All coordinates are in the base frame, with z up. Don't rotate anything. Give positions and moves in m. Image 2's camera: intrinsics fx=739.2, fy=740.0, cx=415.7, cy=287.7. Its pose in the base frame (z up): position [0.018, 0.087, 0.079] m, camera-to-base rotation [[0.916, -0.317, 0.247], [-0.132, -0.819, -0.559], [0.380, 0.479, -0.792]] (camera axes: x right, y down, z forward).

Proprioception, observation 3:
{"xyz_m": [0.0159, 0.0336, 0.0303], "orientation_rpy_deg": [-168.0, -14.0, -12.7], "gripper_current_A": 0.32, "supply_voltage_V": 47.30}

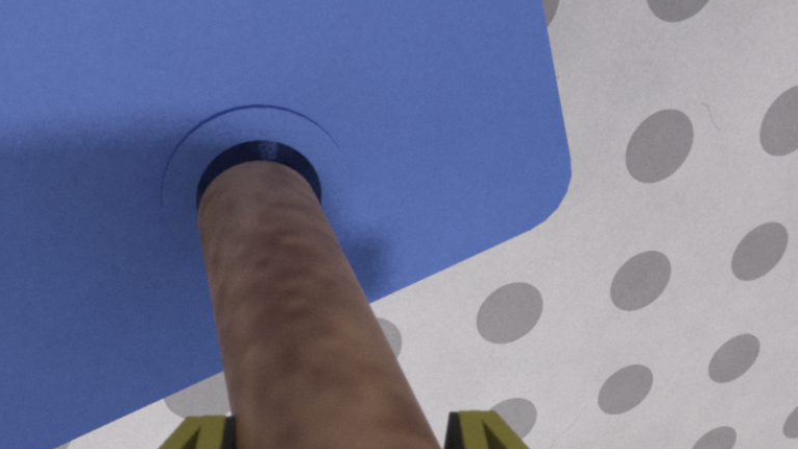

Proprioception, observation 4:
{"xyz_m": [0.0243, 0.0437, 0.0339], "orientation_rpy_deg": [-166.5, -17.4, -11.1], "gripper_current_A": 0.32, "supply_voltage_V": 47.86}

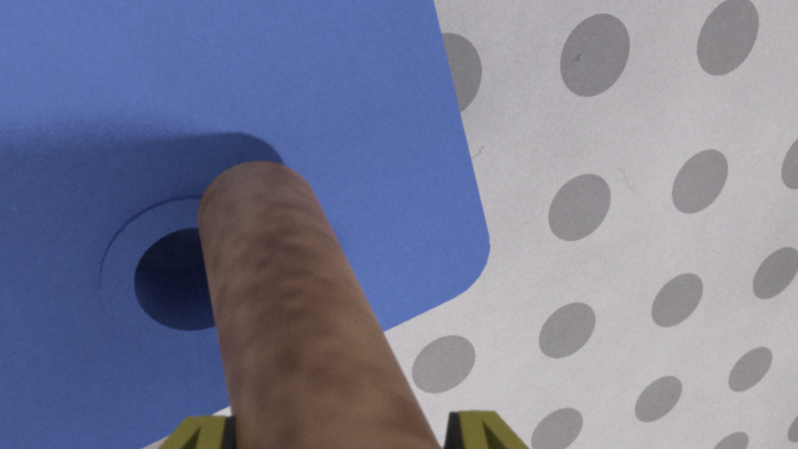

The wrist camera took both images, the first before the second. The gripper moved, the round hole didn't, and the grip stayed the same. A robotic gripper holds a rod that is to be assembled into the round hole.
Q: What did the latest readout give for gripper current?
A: 0.32 A
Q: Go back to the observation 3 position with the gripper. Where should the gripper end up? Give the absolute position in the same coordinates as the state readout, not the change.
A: [0.0159, 0.0336, 0.0303]
